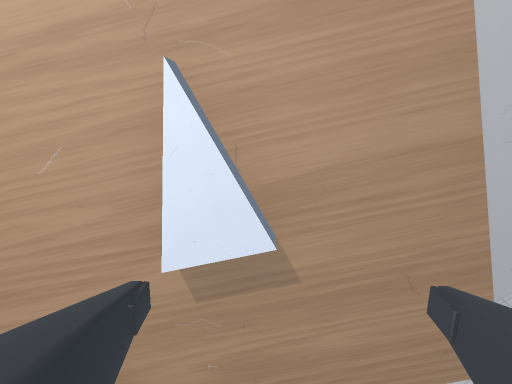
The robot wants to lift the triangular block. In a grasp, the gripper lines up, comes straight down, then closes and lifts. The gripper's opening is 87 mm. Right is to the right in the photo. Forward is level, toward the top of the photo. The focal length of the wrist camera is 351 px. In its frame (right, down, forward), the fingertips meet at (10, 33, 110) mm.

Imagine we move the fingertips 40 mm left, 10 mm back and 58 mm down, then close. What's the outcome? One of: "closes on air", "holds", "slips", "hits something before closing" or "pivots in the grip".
holds

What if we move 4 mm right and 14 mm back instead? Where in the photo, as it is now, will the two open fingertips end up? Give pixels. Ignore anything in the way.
(165, 333) and (434, 338)

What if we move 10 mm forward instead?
(148, 265) and (431, 270)

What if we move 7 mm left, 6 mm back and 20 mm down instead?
(149, 281) and (382, 285)

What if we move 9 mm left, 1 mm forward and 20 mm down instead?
(143, 263) and (379, 267)
